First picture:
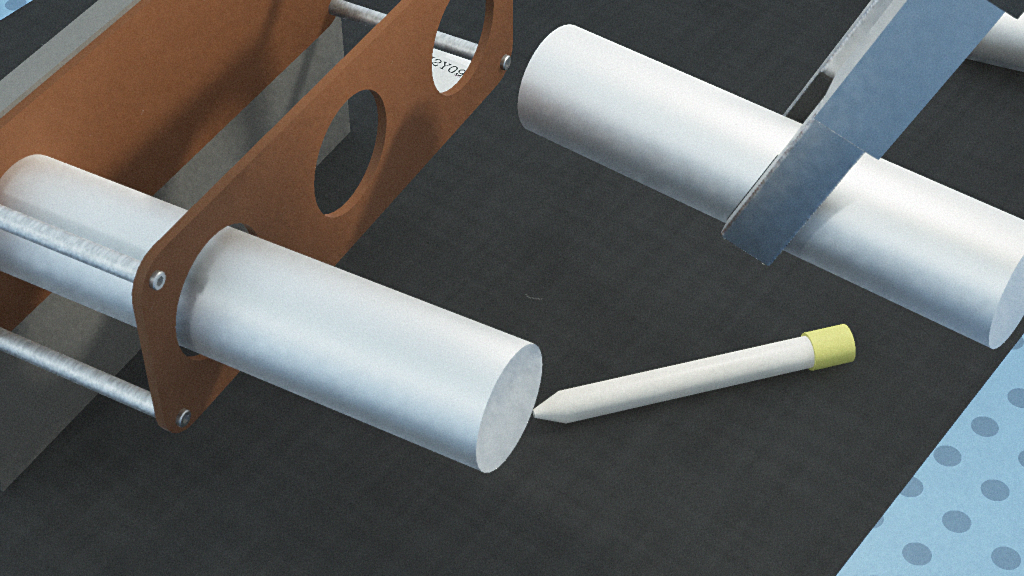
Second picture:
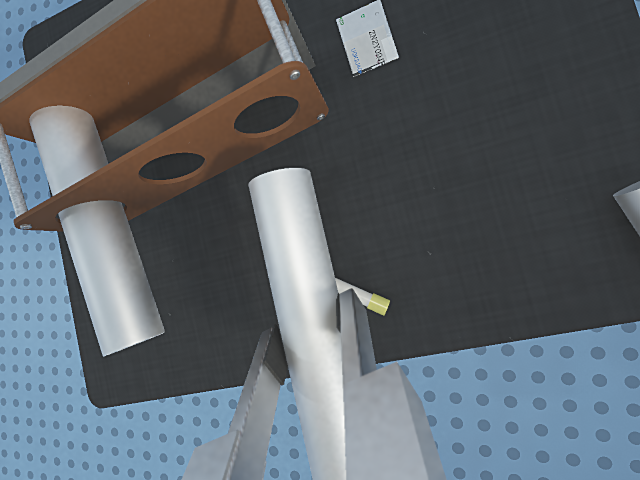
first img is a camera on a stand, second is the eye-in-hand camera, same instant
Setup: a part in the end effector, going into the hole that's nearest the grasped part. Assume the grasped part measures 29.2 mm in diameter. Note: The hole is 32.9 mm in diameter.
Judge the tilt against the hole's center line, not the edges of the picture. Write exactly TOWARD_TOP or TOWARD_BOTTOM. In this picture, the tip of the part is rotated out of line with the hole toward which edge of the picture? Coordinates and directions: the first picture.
TOWARD_TOP
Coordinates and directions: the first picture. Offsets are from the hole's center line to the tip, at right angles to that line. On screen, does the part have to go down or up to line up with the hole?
Up
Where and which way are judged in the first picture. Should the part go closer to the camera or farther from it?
Farther
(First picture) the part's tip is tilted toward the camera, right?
no
